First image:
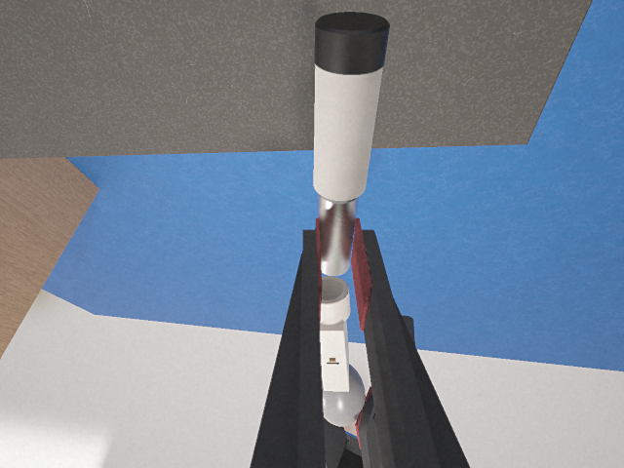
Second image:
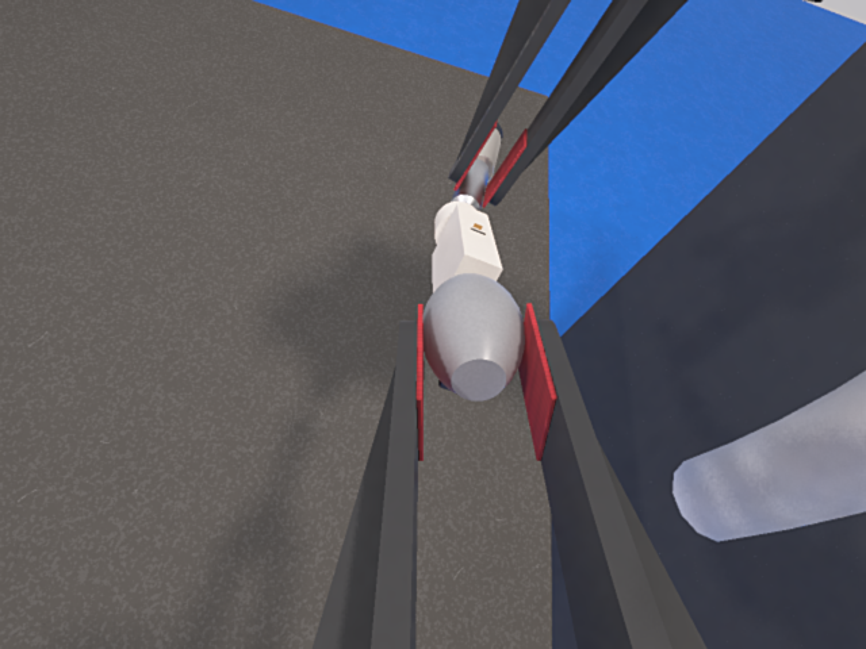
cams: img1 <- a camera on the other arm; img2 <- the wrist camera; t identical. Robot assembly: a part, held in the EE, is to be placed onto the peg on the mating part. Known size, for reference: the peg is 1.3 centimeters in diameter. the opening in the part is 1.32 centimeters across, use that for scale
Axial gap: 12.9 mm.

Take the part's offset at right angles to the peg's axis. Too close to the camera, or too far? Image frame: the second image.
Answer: Too close.

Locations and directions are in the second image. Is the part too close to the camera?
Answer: Yes.

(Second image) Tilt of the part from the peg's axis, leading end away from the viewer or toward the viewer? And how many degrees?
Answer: away, 11°

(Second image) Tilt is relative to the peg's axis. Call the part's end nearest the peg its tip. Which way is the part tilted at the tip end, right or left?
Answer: Left

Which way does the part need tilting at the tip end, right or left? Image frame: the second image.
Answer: Right

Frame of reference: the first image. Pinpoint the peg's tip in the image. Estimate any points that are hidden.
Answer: [332, 266]

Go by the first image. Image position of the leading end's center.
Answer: [327, 289]

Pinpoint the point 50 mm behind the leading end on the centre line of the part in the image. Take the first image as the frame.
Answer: [336, 365]

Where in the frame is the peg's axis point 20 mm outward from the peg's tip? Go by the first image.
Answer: [330, 295]

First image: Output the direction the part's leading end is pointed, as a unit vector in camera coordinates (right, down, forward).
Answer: [-0.12, -0.85, -0.52]

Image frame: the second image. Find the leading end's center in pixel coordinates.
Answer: [457, 222]

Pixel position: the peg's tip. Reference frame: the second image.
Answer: [463, 211]

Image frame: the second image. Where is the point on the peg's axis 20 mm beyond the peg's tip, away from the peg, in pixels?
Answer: [455, 237]

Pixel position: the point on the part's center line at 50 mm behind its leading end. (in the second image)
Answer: [466, 287]

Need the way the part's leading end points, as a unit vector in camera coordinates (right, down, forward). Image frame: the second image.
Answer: [0.01, -0.55, 0.84]

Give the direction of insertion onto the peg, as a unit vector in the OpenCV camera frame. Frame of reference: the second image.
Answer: [0.21, -0.64, 0.74]

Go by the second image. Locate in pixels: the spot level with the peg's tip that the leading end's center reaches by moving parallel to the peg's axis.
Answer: [462, 206]

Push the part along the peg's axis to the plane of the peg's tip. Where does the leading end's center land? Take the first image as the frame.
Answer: [329, 269]
